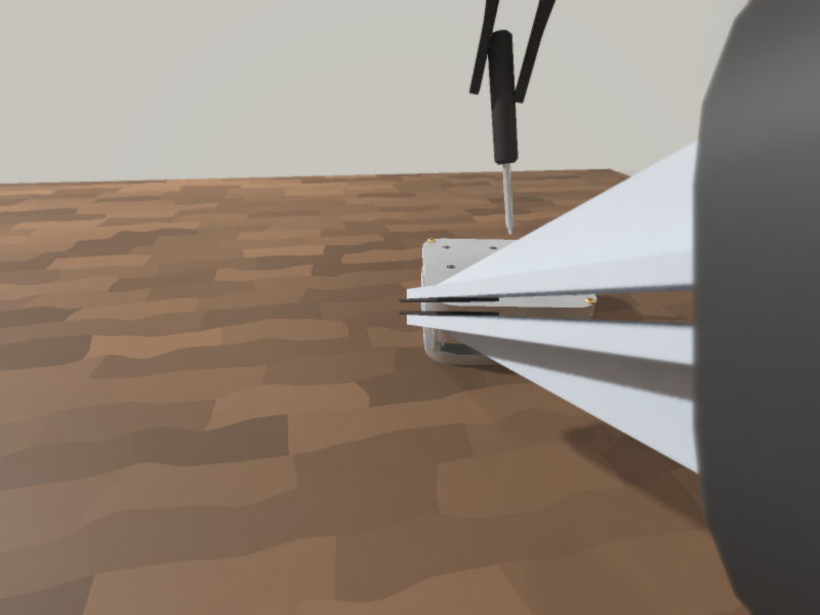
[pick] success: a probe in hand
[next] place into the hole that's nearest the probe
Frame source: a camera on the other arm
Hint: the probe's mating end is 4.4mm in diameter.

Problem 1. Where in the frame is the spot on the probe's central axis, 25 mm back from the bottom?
(507, 190)
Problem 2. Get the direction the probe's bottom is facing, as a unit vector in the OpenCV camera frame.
[0.12, 0.96, 0.27]
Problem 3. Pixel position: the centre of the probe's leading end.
(510, 234)
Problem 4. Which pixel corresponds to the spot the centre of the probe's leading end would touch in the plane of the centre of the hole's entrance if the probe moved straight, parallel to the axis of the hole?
(507, 252)
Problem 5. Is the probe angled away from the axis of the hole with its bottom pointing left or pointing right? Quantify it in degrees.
11.3 degrees right
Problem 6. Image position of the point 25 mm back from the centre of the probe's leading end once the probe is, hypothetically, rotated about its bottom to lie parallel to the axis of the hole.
(516, 191)
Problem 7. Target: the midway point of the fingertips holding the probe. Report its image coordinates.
(496, 95)
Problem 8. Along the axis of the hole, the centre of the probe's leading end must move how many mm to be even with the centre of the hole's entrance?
11.0 mm
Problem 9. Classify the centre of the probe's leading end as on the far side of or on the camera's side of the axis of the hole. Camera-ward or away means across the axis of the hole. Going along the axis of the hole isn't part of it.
Camera's side
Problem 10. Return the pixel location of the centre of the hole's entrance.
(493, 248)
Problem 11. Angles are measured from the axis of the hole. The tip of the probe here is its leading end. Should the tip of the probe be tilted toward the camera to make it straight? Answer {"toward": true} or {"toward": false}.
{"toward": false}
